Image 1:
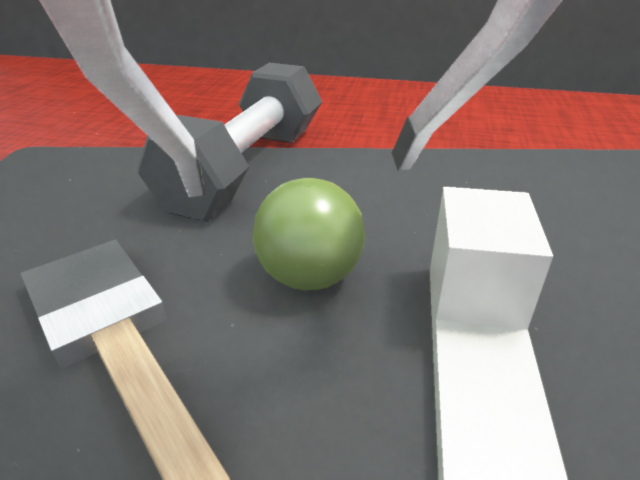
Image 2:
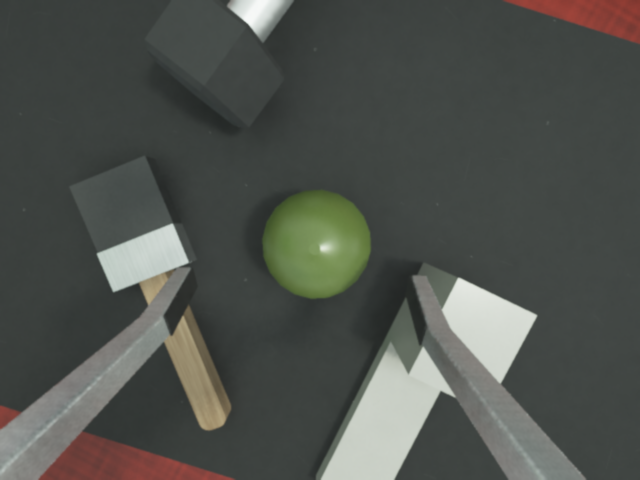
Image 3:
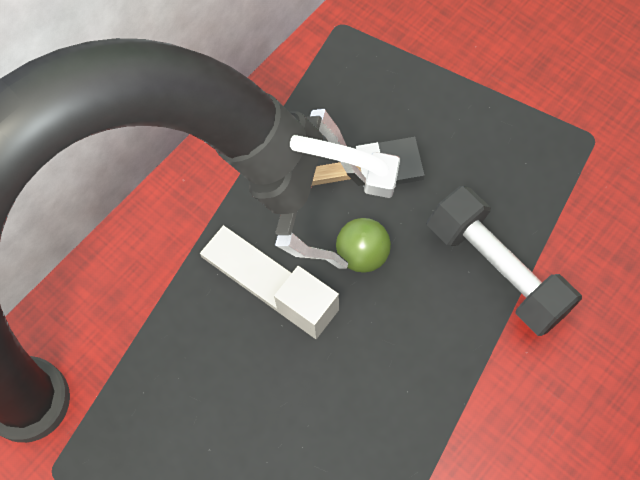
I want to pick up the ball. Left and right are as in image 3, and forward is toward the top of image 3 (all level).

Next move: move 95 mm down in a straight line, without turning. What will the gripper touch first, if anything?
The stepped block
